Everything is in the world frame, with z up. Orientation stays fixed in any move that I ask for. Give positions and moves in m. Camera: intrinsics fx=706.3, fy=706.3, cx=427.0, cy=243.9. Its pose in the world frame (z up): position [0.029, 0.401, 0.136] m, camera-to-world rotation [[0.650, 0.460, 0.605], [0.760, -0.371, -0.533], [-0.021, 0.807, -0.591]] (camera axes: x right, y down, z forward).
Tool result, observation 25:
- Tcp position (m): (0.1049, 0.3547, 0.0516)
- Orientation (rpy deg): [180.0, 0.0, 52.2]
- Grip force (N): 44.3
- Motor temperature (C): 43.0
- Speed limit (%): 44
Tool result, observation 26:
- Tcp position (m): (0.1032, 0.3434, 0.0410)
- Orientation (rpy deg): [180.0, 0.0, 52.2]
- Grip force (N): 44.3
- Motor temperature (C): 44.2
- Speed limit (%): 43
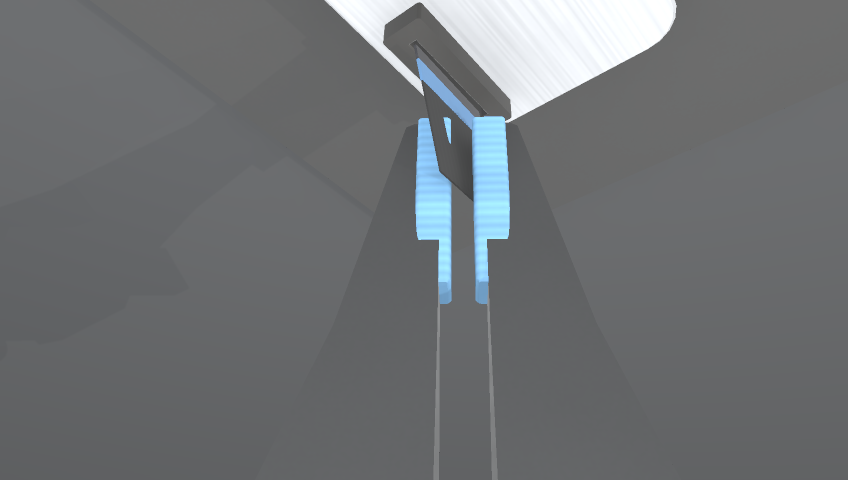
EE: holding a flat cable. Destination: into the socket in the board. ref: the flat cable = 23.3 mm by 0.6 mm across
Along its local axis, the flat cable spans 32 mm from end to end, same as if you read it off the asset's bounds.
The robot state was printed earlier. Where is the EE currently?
(0.1032, 0.3434, 0.0410)
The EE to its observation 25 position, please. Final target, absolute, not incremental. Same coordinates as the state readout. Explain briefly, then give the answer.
Now at (0.1032, 0.3434, 0.0410)
Move by (0.0017, 0.0113, 0.0106)
x: 0.1032 + 0.0017 = 0.1049
y: 0.3434 + 0.0113 = 0.3547
z: 0.0410 + 0.0106 = 0.0516
Final answer: (0.1049, 0.3547, 0.0516)
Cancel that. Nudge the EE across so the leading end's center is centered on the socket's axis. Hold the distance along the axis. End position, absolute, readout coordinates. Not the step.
(0.1053, 0.3423, 0.0410)
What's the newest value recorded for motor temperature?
44.2 C
